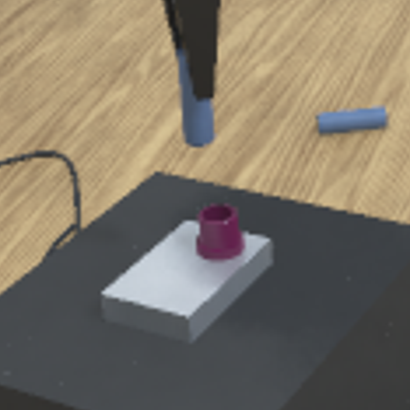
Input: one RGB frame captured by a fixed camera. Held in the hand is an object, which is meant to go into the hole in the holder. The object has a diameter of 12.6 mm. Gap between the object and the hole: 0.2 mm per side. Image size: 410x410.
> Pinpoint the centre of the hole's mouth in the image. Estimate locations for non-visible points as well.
(217, 213)

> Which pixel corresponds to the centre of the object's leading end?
(199, 140)

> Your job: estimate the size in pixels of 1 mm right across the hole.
2.5

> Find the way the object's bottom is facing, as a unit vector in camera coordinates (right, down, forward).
[0.05, 0.94, 0.35]

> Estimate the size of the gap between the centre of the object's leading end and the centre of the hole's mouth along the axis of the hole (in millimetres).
30.7 mm

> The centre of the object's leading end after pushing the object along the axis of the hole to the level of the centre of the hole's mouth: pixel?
(205, 208)

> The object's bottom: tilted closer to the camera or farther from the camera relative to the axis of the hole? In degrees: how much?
Can't tell exactly from this view: probably between 9.0° closer and 21.0° farther. A closer look or another angle would help.

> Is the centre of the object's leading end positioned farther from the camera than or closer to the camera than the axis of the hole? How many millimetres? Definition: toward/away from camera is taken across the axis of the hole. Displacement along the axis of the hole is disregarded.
Unclear from this view: probably between 3.0 mm closer and 9.0 mm farther. I'd look again from closer, or from another side.

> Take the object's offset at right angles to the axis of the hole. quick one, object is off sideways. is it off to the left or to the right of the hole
to the left
